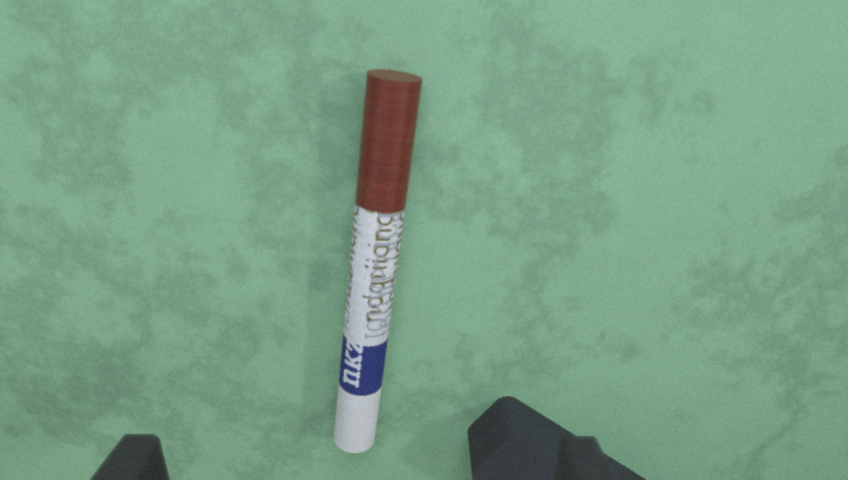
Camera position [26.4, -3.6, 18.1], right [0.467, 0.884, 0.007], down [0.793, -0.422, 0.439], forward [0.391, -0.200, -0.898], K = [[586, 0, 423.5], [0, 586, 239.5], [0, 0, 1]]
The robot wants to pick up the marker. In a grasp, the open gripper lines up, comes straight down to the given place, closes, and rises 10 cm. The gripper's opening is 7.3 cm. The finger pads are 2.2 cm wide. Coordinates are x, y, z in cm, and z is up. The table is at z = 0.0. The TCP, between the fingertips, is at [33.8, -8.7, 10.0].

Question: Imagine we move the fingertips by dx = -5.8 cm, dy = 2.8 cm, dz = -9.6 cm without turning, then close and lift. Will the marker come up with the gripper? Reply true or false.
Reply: true
